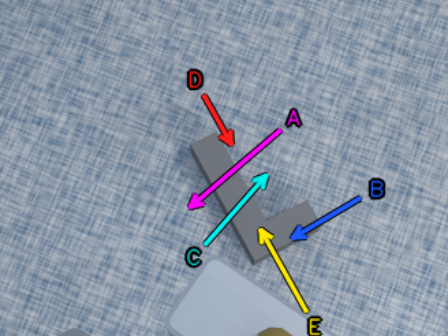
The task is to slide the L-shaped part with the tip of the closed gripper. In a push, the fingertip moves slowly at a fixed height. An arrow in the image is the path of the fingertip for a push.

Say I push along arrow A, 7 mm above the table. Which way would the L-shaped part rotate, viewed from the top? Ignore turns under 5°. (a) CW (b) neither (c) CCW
c
